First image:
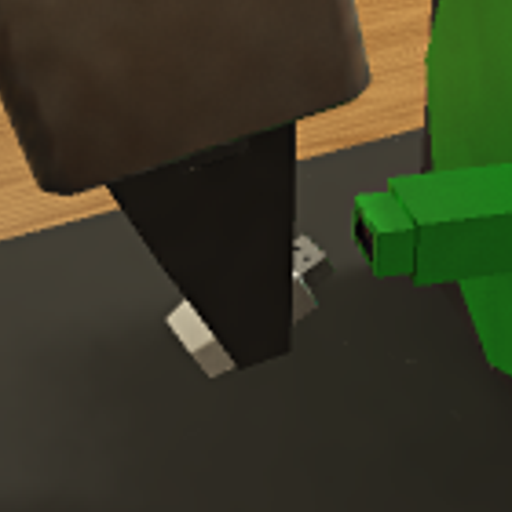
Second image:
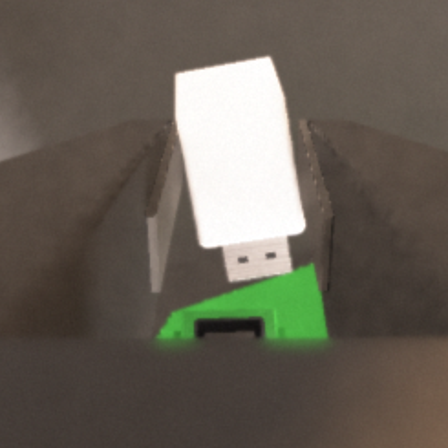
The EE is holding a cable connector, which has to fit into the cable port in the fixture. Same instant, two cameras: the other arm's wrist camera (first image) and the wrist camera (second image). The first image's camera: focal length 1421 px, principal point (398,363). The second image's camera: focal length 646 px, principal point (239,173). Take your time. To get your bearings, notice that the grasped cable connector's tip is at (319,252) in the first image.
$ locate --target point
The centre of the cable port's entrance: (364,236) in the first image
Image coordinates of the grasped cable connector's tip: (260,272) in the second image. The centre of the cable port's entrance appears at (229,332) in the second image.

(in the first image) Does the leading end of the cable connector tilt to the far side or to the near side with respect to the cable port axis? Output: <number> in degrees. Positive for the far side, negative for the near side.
-8
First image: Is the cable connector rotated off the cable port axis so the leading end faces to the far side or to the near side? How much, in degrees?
near side, 8°
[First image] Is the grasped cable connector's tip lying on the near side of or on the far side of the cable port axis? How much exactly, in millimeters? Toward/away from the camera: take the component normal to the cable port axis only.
far side, 7 mm
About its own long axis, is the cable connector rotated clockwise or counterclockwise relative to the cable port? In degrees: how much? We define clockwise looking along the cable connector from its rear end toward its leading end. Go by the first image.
clockwise, 2°
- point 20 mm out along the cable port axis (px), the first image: (267,249)
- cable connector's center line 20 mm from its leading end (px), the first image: (241,310)
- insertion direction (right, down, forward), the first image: [0.95, -0.15, 0.28]
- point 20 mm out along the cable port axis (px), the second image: (228,241)
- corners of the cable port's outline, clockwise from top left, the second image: (197,321), (260,319), (262,344), (197,346)
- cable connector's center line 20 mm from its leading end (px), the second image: (238,151)
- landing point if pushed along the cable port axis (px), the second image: (259,305)
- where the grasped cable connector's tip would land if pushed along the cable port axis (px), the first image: (356,247)
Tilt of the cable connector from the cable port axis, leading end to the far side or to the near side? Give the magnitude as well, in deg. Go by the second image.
near side, 28°
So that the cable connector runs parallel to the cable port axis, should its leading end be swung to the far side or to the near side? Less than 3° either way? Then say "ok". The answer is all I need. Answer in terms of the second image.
far side
